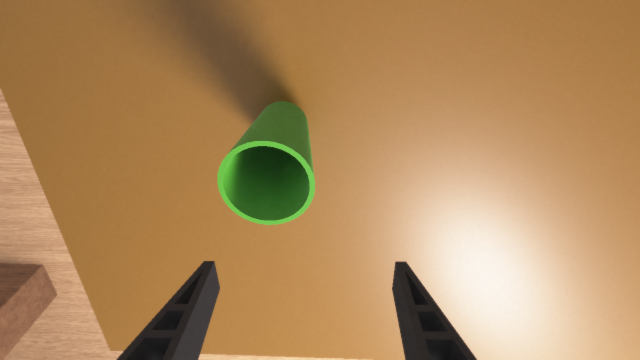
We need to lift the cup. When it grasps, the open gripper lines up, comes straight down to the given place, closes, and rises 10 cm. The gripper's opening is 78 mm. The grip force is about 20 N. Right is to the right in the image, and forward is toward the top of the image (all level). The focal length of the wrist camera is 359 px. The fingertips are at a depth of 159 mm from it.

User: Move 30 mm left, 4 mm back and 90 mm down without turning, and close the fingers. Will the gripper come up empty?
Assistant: No.

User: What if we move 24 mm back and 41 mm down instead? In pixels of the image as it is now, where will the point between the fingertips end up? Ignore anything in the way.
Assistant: (309, 253)

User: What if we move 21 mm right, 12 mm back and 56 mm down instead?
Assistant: (345, 221)

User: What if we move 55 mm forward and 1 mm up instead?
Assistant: (301, 166)
